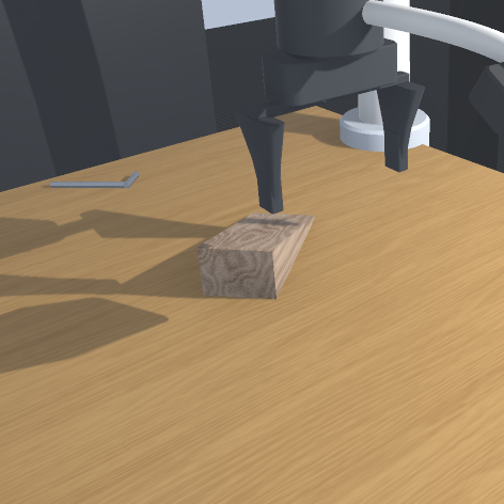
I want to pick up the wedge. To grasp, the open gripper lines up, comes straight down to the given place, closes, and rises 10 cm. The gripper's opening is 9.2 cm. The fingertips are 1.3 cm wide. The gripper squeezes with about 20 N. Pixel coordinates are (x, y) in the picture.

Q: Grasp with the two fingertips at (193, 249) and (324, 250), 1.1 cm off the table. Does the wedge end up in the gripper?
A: Yes.
